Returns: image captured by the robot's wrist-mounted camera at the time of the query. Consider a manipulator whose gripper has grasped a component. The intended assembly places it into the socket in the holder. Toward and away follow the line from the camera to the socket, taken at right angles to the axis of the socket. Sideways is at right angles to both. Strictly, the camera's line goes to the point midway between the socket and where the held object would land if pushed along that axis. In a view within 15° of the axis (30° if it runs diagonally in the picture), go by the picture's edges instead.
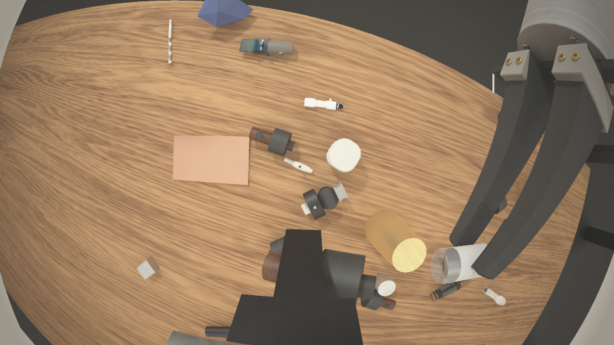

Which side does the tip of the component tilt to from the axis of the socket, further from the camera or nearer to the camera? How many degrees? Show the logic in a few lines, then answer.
If it were straight, the component would be seen about 75° from end-on
It's seen about 88° from end-on
Its tail end leans 88 - 75 = 13° further from the camera, so its tip points nearer to the camera
Answer: nearer, 13°
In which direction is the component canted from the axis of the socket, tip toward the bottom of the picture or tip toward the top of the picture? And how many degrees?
down, 12°
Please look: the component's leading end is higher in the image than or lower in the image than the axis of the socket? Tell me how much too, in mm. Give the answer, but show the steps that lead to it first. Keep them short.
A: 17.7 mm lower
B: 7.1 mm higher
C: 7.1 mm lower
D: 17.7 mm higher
Tip at (374, 288), socket at (438, 266)
Gap along the axis ≈ 30.3 mm
Pushed straight in, it lands at (435, 281)
Its miss has a component of 14.9 px toward the bottom of the picture
Scale that way ≈ 2.1 px/mm
Offset = 14.9 / 2.1 = 7.1 mm
Answer: C
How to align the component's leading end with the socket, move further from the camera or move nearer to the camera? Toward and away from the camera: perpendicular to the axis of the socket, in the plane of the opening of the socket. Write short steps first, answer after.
Tip at (374, 288), socket at (438, 266)
Gap along the axis ≈ 30.3 mm
Pushed straight in, it lands at (435, 281)
Its miss has a component of 3.7 px further from the camera
Scale that way ≈ 1.04 px/mm
Offset = 3.7 / 1.04 = 3.6 mm
Answer: nearer
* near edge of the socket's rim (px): (444, 265)
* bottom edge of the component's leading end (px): (371, 299)
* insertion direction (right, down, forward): [1.00, 0.02, -0.01]
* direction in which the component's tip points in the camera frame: [0.95, 0.10, -0.31]
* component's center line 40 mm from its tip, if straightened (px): (281, 288)
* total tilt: 18°
